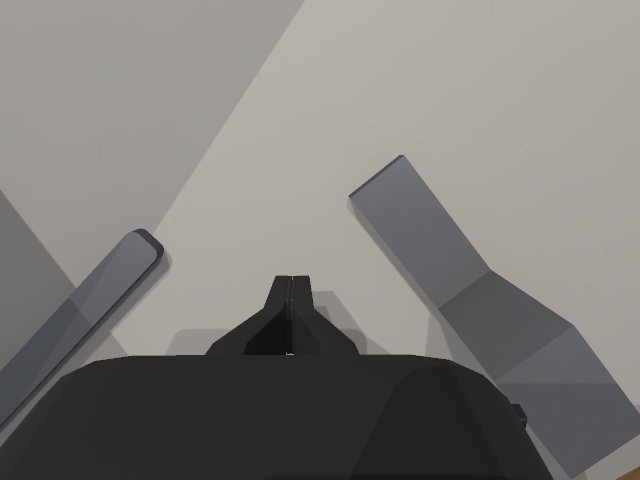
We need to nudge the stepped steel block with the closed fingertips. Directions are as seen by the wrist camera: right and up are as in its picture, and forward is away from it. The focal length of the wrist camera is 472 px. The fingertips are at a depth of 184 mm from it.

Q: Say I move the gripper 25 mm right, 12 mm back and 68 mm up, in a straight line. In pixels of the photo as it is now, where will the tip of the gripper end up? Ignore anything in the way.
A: [359, 119]

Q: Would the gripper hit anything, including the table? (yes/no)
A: no

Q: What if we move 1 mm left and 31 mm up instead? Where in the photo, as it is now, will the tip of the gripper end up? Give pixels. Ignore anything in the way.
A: [290, 222]

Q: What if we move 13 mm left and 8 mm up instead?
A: [259, 280]
